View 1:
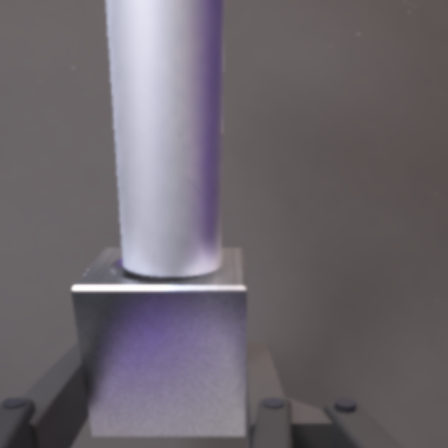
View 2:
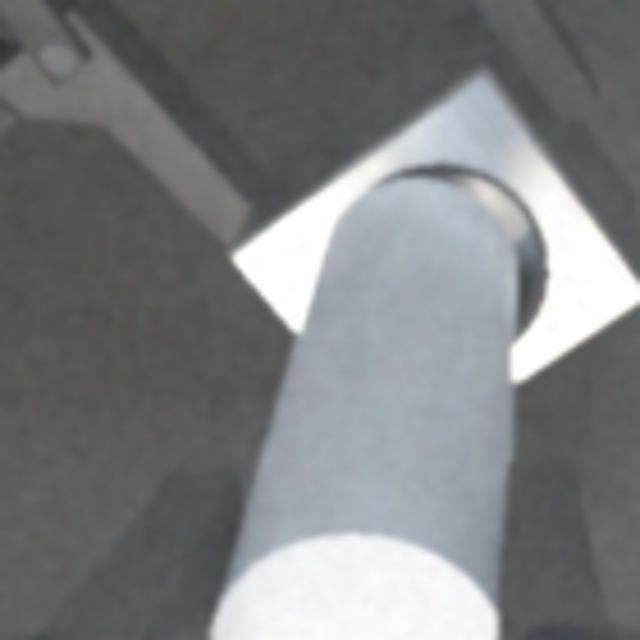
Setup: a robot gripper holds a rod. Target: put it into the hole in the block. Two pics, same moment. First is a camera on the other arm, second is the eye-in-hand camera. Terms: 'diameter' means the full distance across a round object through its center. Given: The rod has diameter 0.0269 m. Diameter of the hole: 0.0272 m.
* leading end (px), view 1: (172, 263)
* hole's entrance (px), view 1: (164, 265)
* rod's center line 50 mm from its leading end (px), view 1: (167, 55)
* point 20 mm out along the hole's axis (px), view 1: (160, 191)
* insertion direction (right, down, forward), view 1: [0.00, 0.89, 0.45]
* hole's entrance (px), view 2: (442, 271)
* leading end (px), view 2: (419, 272)
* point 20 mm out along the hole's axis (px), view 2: (434, 328)
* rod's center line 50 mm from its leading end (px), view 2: (391, 453)
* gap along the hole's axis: 1.0 mm
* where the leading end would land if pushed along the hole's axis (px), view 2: (419, 270)
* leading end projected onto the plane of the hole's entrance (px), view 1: (172, 267)
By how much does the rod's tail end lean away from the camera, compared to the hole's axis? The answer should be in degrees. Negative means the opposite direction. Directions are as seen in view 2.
2
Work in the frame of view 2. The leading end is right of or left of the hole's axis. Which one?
left
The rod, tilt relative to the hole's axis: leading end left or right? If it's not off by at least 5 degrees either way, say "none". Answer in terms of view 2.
none
